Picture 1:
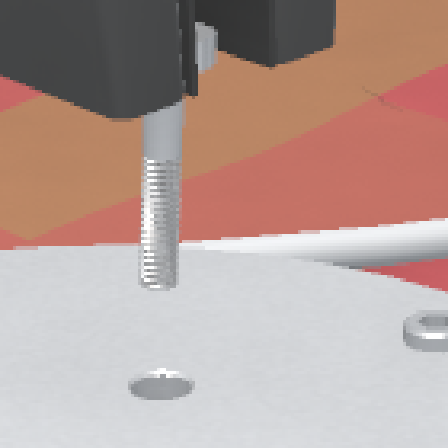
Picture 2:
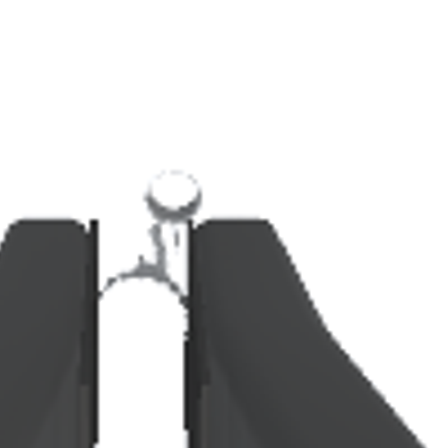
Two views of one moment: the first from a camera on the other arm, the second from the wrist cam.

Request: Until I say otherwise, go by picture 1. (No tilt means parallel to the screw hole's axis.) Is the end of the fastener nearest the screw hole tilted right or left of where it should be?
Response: left
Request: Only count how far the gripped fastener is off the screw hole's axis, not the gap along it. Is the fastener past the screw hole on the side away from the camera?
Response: Yes
